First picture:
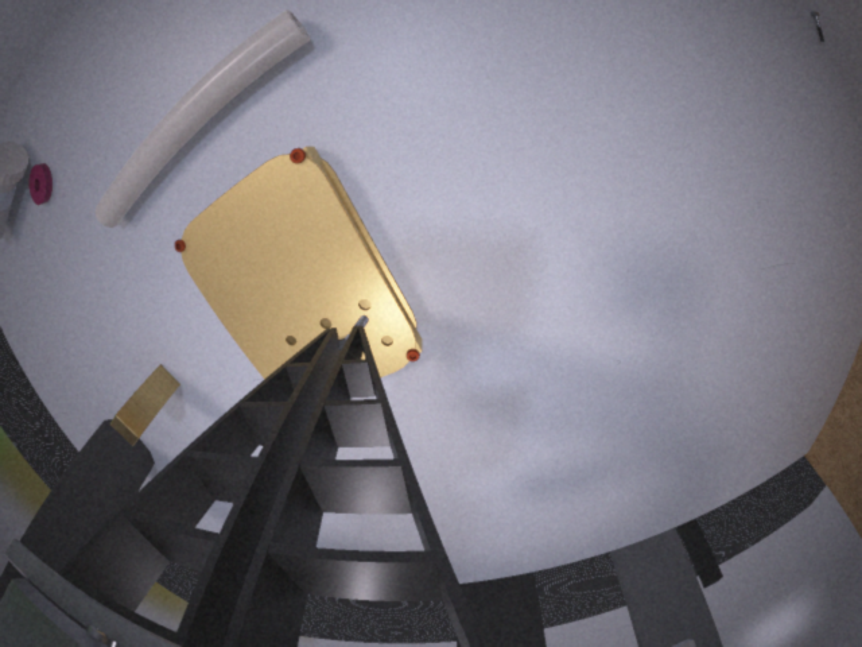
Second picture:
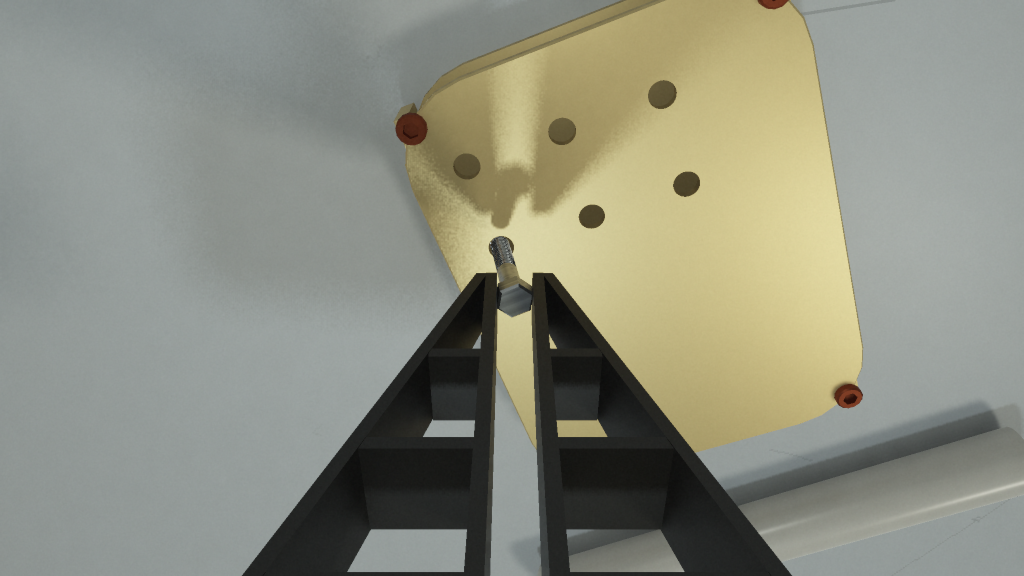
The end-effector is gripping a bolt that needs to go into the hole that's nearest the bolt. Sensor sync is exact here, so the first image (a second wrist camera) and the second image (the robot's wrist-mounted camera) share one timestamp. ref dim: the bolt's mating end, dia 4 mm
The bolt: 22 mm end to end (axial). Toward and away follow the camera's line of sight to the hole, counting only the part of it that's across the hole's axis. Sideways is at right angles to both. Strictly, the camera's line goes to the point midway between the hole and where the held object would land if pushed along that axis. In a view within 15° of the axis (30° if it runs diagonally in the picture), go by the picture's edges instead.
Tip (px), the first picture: [364, 319]
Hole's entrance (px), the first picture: [364, 304]
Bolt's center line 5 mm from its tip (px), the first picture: [360, 324]
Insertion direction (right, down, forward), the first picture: [-0.01, -0.47, 0.88]
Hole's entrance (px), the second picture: [501, 247]
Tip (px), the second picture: [499, 244]
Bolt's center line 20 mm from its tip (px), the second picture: [513, 294]
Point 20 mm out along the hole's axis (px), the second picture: [499, 292]
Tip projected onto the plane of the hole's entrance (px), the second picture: [500, 232]
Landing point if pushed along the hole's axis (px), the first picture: [366, 312]
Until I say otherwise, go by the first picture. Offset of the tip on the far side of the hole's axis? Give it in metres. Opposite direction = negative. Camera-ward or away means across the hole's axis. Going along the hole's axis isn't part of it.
+0.003
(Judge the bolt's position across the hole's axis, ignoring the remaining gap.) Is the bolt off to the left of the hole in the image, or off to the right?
It's off to the right.
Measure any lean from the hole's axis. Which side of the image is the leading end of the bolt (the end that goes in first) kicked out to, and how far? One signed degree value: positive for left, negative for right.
-8°
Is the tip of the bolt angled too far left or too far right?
Too far right
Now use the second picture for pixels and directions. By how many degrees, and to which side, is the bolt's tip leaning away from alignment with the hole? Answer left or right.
8 degrees, left
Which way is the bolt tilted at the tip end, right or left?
Left
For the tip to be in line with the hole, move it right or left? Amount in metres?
0.000 m
